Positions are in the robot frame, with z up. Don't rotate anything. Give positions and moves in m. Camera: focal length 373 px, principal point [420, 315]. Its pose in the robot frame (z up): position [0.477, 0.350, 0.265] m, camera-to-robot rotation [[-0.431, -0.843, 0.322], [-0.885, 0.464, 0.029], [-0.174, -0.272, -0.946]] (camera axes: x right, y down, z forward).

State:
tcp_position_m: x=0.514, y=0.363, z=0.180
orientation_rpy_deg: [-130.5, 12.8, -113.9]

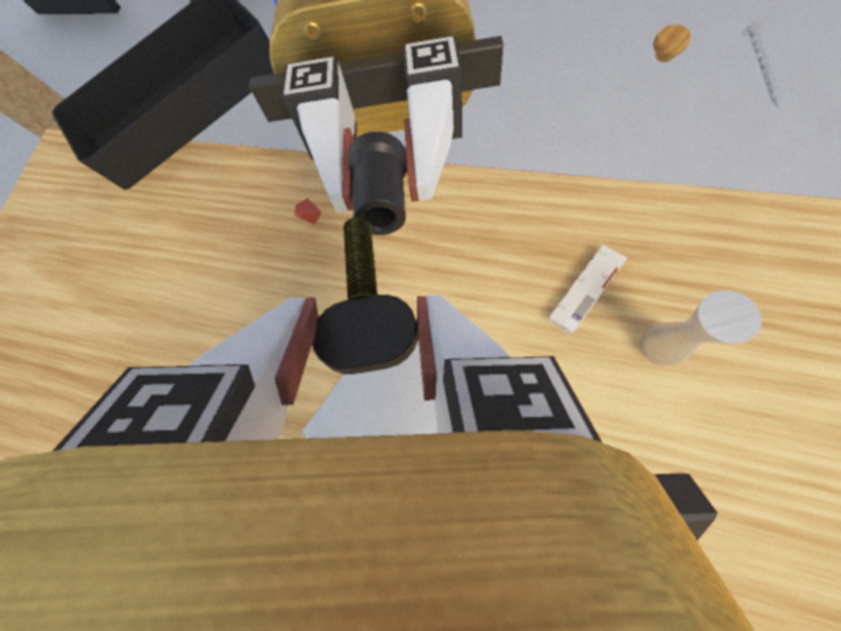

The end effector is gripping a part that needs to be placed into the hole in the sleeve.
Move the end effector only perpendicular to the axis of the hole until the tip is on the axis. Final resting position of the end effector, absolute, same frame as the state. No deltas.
x=0.512, y=0.357, z=0.180
